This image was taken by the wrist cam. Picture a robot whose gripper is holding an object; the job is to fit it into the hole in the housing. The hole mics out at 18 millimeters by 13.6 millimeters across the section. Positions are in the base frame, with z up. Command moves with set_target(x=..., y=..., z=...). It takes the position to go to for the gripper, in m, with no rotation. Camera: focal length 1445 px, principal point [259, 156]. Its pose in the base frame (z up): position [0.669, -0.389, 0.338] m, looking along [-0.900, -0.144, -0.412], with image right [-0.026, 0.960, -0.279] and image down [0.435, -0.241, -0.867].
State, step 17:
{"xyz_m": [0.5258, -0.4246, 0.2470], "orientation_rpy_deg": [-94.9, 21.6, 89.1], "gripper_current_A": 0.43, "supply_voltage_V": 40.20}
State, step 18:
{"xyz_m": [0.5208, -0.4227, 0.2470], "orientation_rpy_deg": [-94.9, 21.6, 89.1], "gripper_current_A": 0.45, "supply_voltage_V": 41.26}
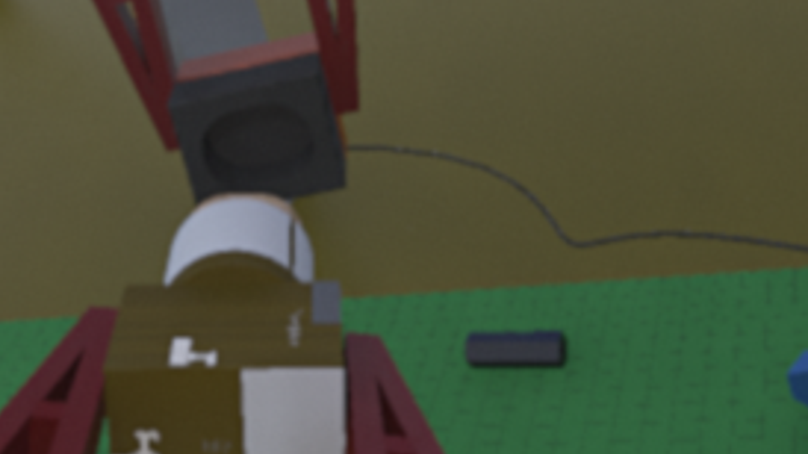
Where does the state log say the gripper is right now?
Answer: [0.5208, -0.4227, 0.2470]

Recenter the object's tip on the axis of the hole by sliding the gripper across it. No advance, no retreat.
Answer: set_target(x=0.5205, y=-0.4212, z=0.2504)

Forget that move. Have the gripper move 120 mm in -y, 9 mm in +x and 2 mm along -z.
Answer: set_target(x=0.5298, y=-0.5427, z=0.2450)
